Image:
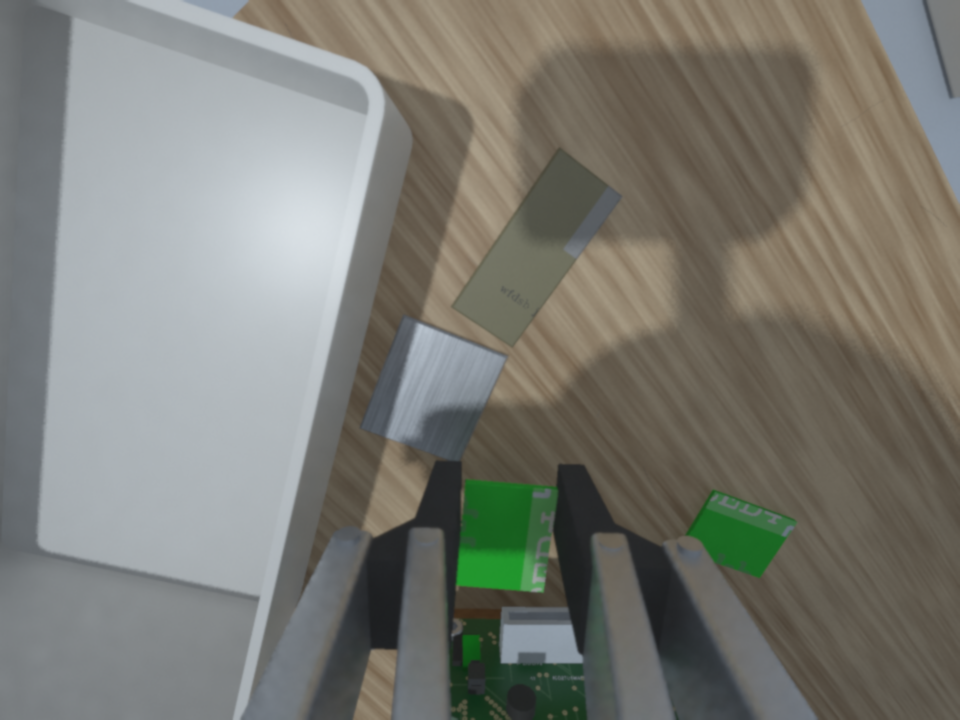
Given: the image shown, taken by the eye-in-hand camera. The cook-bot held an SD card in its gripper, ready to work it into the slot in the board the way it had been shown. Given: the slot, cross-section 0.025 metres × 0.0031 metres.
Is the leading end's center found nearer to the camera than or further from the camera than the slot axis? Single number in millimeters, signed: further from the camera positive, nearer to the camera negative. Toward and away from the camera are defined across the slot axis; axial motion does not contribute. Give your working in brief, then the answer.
Leading end at (499, 586), slot at (551, 616)
Gap along the axis ≈ 12.2 mm
Pushed straight in, it lands at (497, 622)
Its miss has a component of 14.3 px nearer to the camera
Scale that way ≈ 2.7 px/mm
Offset = 14.3 / 2.7 = 5.3 mm
Final answer: -5.3
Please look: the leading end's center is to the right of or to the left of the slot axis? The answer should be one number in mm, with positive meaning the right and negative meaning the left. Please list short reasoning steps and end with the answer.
Leading end at (499, 586), slot at (551, 616)
Gap along the axis ≈ 12.2 mm
Pushed straight in, it lands at (497, 622)
Its miss has a component of 54.0 px to the left
Scale that way ≈ 3.53 px/mm
Offset = 54.0 / 3.53 = 15.3 mm
Final answer: -15.3
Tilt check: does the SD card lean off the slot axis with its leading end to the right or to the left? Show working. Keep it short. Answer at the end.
Leading end at (499, 586)
30 mm back along its center line: (510, 491)
If it were straight, that would be at (505, 491)
The difference has a component of 4.7 px to the right
At about 3.87 px/mm, that's 4.7 / 3.87 = 1.2 mm
Its rear end leans asin(1.2 / 30) = 2° that way, so its leading end points to the left
Final answer: Left
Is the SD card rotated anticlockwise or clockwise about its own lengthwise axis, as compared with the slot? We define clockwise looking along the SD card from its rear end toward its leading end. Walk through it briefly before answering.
Across its leading end, its midline runs from (456, 583) to (542, 590)
Matched to the slot, that would run from (456, 584) to (542, 588)
So it's rolled about 3° clockwise
Final answer: Clockwise
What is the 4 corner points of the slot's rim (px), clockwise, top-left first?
(508, 611), (593, 612), (595, 620), (509, 619)
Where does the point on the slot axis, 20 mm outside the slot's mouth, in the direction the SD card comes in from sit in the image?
(557, 558)
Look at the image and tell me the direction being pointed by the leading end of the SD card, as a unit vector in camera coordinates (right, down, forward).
[-0.08, 0.95, 0.29]
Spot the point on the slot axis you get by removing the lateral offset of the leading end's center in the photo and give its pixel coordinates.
(555, 581)
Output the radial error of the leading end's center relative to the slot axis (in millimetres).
16.2 mm
